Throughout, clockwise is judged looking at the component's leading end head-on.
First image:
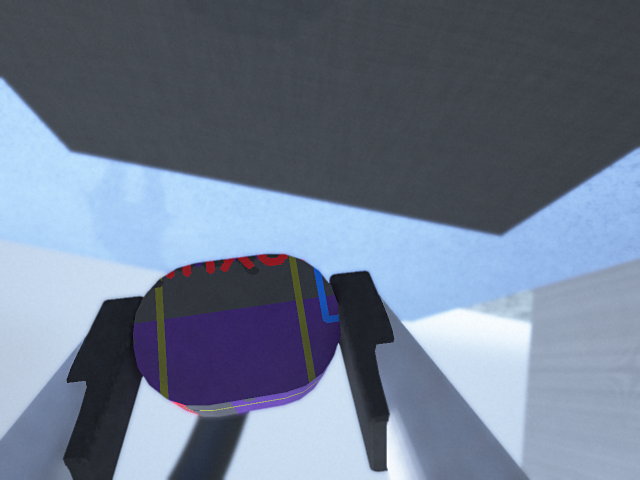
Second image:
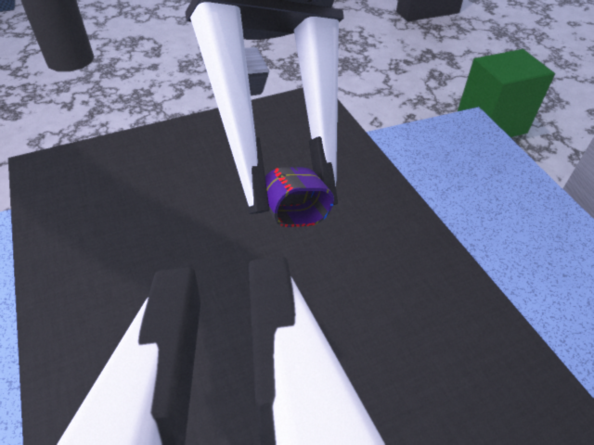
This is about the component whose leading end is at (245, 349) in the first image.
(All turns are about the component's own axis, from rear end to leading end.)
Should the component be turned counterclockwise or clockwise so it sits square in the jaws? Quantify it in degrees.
Counterclockwise, 2 degrees
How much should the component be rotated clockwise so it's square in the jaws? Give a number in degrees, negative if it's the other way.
-2
